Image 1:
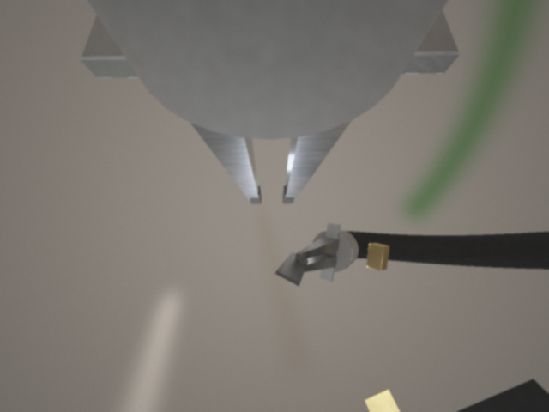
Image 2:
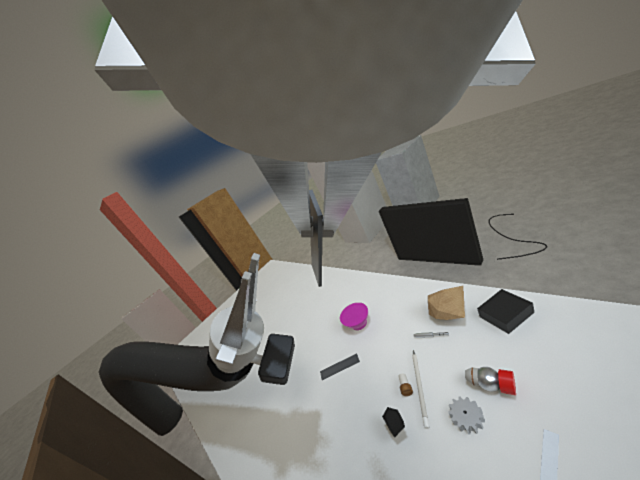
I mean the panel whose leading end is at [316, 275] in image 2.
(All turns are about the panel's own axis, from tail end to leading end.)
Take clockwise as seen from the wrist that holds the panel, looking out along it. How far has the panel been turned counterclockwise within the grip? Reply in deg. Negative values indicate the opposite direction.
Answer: 15.6
